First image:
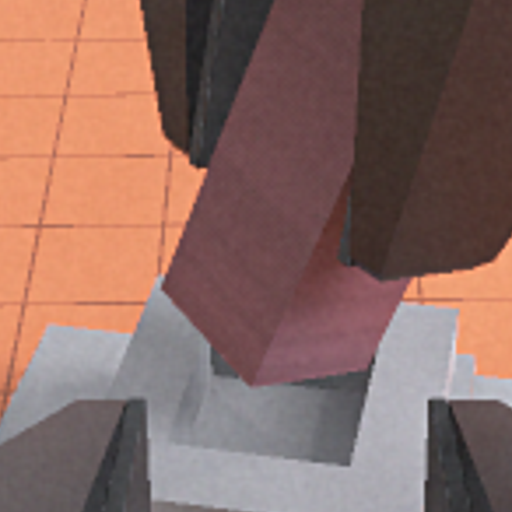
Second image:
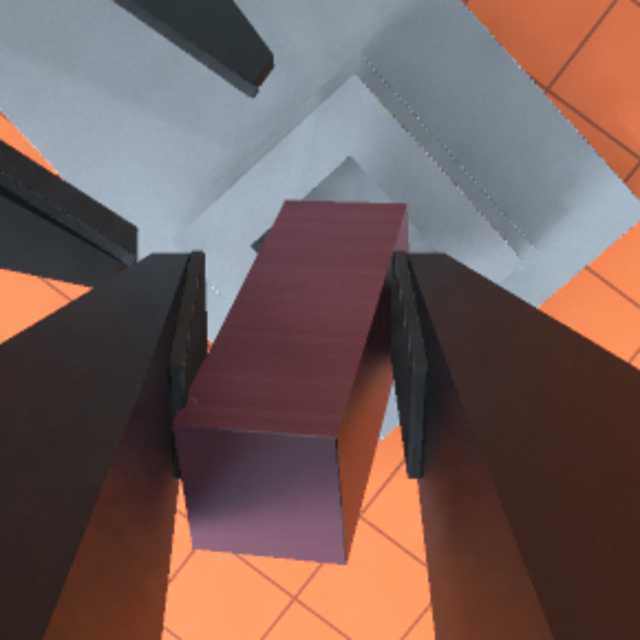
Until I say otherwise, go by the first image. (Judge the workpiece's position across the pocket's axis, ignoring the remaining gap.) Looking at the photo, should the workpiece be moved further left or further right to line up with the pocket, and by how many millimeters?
Further right, 0.9 mm

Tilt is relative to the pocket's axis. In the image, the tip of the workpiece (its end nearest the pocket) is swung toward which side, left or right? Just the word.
left

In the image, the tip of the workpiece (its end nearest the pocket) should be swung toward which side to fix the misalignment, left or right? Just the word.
right

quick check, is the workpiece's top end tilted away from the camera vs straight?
yes
